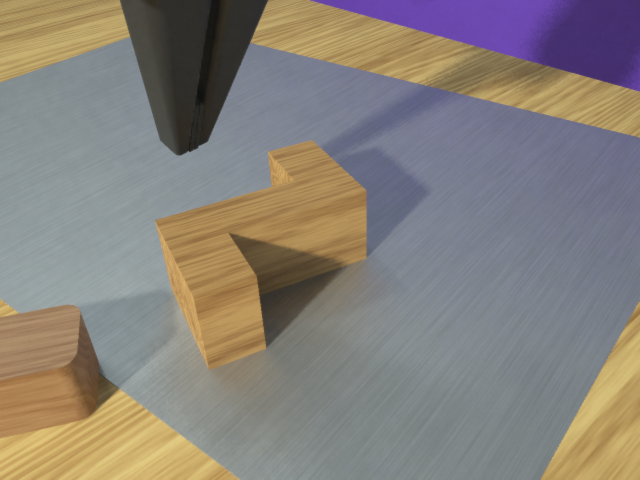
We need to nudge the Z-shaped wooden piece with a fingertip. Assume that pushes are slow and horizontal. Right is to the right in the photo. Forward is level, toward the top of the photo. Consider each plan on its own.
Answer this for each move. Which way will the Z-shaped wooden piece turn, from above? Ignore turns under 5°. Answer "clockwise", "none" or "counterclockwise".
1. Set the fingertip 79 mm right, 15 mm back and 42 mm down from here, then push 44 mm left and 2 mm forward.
counterclockwise
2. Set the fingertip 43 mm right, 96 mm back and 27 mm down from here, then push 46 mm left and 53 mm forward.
clockwise
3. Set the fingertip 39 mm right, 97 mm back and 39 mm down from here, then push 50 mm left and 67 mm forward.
clockwise
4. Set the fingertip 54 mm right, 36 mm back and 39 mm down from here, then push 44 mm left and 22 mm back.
clockwise
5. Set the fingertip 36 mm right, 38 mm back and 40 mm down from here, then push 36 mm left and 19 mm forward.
clockwise
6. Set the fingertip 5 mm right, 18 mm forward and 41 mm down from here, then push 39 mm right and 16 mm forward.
clockwise
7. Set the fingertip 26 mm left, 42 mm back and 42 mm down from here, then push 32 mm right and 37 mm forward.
clockwise
